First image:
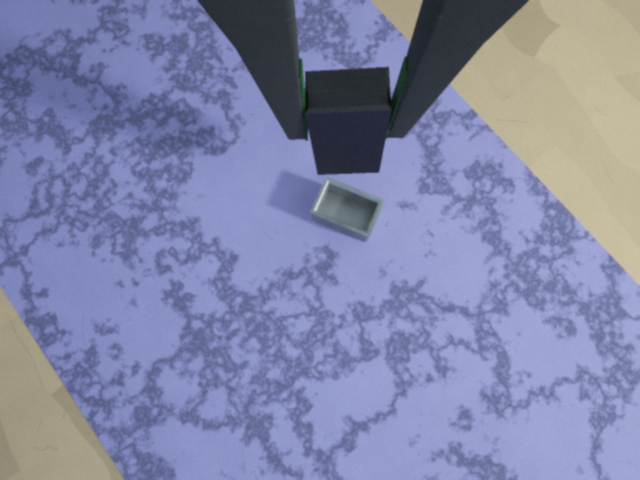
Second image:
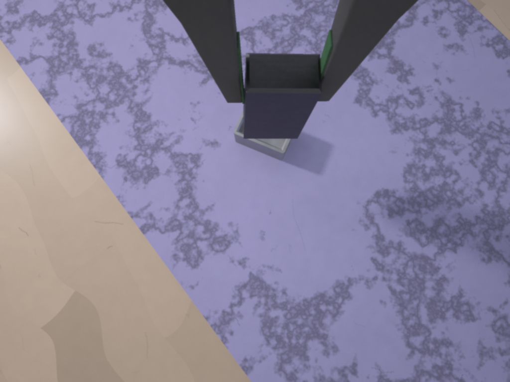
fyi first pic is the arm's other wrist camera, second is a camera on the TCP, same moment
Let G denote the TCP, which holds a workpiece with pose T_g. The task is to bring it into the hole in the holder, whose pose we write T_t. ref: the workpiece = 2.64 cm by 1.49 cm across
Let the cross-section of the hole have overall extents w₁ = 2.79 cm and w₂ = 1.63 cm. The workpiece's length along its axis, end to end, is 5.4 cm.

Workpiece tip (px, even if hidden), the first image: (347, 158)
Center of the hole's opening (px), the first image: (347, 206)
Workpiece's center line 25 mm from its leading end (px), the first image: (347, 132)
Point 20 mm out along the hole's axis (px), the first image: (349, 194)
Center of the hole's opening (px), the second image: (265, 127)
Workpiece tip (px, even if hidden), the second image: (270, 125)
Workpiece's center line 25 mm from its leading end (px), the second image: (275, 104)
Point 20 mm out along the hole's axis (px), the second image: (266, 114)
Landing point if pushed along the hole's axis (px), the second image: (268, 146)
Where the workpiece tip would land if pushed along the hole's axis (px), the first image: (344, 183)
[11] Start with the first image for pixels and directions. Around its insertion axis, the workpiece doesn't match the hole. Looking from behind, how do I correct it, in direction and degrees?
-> Clockwise by 24°
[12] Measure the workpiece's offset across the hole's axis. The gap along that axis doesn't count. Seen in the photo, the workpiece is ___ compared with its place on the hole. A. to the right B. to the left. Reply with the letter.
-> B
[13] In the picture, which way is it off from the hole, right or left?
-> left
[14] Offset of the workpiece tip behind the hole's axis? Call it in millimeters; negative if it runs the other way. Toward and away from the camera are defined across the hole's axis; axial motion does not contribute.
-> 11.5
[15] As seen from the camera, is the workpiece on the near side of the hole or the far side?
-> far
